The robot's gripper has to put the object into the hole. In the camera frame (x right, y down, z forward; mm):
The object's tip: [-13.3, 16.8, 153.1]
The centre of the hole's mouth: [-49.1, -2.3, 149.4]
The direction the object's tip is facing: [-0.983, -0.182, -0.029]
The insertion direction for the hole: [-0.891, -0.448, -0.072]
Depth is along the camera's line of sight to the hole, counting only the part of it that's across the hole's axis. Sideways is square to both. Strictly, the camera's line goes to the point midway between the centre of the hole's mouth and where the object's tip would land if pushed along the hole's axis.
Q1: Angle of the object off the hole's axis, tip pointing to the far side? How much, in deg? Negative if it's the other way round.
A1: 5
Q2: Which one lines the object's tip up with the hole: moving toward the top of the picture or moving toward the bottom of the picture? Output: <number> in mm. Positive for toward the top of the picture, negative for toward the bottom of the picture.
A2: 1.0
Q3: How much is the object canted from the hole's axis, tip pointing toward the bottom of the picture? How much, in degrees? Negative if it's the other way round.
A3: 16
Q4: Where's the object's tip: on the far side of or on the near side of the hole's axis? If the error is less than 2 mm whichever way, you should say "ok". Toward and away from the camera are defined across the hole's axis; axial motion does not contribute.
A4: ok
